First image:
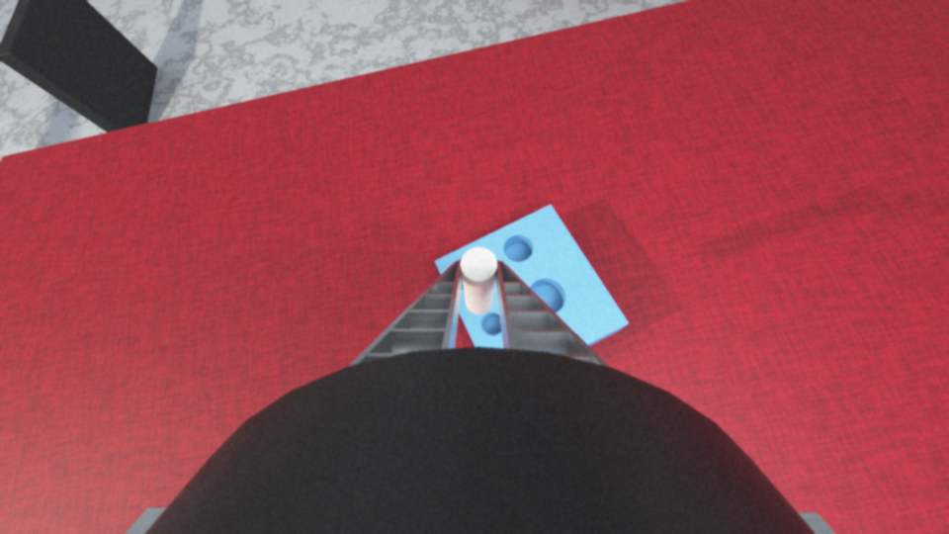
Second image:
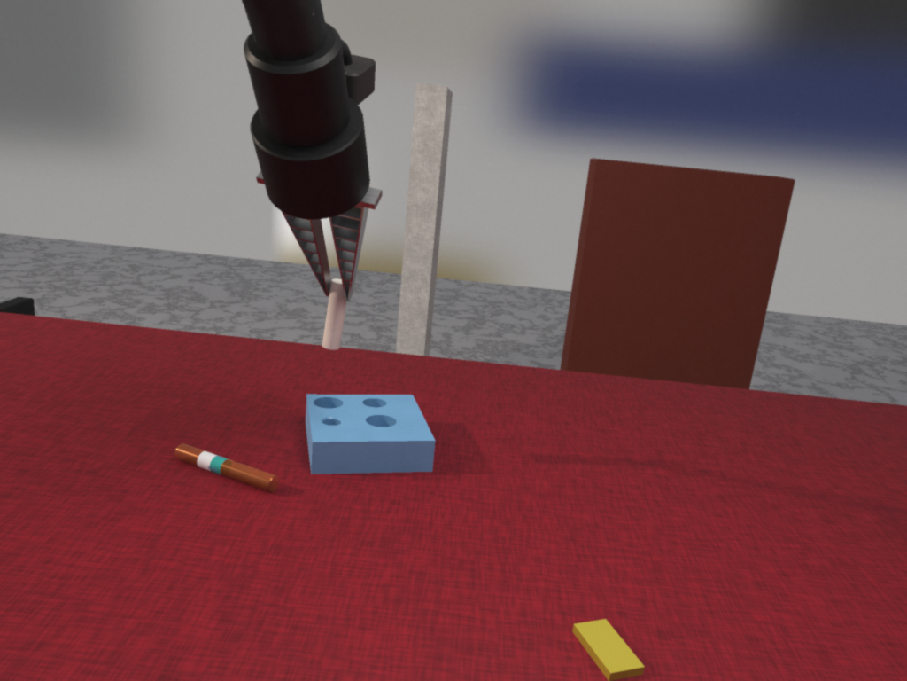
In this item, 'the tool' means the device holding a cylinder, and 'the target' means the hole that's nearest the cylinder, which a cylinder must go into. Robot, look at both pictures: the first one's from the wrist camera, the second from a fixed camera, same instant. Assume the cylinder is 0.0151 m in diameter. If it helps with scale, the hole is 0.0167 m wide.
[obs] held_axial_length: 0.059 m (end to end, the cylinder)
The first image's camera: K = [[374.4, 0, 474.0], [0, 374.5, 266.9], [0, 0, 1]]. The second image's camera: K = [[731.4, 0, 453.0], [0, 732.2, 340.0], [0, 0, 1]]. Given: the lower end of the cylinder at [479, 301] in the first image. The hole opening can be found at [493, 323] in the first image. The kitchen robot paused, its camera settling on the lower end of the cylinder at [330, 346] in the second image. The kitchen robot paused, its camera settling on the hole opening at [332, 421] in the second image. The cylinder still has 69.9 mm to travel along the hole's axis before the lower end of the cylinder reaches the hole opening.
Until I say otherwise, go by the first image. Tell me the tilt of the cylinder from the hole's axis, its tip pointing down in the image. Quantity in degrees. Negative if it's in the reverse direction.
0

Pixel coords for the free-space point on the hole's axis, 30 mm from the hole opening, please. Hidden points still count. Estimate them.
[490, 313]

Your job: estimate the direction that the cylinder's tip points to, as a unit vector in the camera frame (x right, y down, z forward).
[0.01, 0.35, 0.94]

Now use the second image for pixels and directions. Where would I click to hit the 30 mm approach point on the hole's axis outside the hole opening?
[333, 389]

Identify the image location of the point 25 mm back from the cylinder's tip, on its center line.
[334, 319]

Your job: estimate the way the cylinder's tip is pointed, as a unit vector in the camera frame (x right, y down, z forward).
[-0.19, 0.94, 0.29]

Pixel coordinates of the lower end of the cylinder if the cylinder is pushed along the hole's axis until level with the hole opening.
[327, 421]

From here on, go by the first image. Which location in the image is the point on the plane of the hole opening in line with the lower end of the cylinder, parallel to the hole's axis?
[488, 326]
